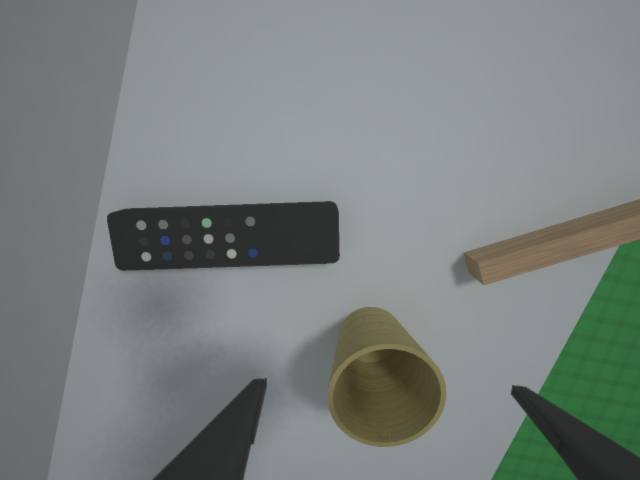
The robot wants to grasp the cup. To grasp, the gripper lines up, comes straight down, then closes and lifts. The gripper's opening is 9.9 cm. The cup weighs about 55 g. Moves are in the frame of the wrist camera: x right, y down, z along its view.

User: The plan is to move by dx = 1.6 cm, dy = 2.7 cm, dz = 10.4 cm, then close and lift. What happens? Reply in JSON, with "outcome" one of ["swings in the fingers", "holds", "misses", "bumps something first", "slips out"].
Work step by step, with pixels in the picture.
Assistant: Open fingertips: (311, 360) and (453, 364)
Their height above the table: 5.3 cm
Way in: clear.
The fingers overlap it by 2.6 cm from their tips.
Width at the pads: 7.2 cm
Once gripped, the pads press on it about 10° from head-on.
Weight: about 55 g
Center of mass: (376, 360), 0.8 cm horizontally from the middle of where it's gripped
The pads can hold that.
Answer: {"outcome": "holds"}

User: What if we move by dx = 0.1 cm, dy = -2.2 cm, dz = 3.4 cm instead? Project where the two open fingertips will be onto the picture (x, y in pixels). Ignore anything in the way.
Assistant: (279, 310) and (477, 316)
